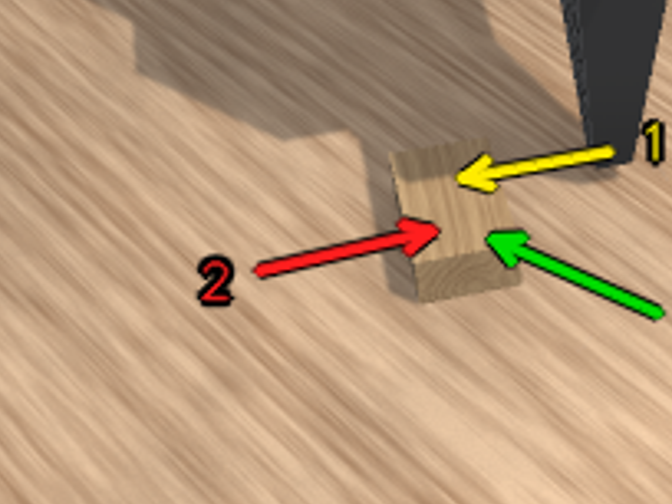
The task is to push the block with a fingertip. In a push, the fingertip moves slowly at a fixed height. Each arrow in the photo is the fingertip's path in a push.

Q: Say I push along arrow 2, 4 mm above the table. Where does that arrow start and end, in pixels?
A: From (260, 270) to (431, 231)

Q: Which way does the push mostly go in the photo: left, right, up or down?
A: right

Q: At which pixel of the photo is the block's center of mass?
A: (454, 218)

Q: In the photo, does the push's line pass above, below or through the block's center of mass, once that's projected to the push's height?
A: Through it

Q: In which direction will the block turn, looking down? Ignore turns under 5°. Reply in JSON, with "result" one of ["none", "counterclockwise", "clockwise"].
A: {"result": "none"}
